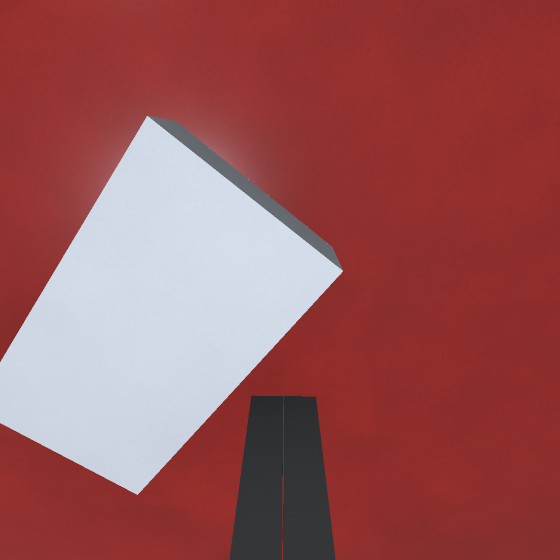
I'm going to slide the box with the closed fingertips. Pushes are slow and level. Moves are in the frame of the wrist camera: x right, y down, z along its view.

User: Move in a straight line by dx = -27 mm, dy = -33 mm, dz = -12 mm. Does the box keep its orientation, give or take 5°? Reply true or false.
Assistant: false

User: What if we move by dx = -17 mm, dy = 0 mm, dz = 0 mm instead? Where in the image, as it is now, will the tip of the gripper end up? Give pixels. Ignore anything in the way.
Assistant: (229, 420)
